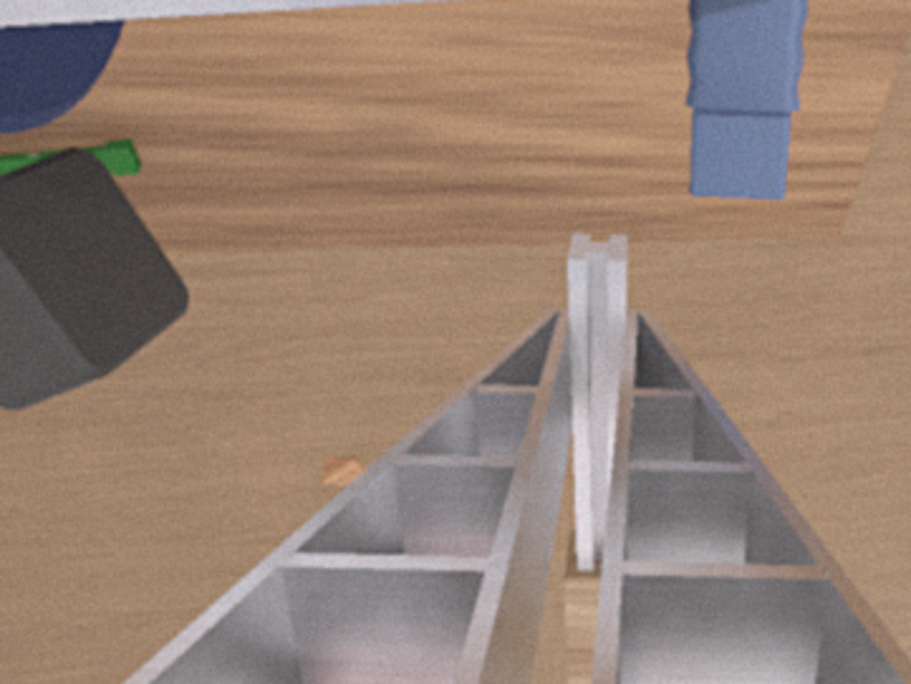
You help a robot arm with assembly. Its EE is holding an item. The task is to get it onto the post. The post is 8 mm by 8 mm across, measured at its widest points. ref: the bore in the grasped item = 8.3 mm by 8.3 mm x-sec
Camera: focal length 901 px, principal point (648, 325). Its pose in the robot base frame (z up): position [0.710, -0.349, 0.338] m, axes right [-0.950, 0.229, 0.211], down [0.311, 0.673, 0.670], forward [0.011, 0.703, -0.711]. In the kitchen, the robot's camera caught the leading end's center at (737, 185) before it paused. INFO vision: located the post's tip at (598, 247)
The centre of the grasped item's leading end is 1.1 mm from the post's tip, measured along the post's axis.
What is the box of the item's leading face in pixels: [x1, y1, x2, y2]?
[688, 171, 785, 200]
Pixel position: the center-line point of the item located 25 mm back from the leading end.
(746, 22)
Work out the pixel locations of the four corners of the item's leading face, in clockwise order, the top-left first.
(694, 171), (782, 174), (785, 200), (688, 196)
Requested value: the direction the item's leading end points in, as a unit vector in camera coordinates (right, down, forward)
[-0.01, 0.91, 0.43]
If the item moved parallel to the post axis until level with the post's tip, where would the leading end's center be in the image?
(737, 191)
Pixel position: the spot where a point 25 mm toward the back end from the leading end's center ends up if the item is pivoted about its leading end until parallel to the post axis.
(749, 26)
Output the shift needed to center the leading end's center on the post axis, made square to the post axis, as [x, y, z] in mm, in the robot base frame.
[23.4, -10.0, 14.8]
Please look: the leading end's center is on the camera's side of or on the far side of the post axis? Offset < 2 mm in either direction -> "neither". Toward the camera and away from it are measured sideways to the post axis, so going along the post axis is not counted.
Far side
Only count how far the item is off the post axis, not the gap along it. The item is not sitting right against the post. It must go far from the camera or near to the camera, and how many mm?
Near to the camera, by 21.0 mm.
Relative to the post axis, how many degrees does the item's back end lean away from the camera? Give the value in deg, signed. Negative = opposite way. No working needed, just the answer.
+7
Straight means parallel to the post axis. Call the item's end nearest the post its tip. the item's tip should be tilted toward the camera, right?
no
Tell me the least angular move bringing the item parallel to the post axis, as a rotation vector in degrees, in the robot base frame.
[-7, 2, 1]
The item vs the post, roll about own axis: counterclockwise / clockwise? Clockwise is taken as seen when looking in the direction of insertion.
Clockwise
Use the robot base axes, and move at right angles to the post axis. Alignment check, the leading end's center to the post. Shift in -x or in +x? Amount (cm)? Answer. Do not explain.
+x, 2.34 cm
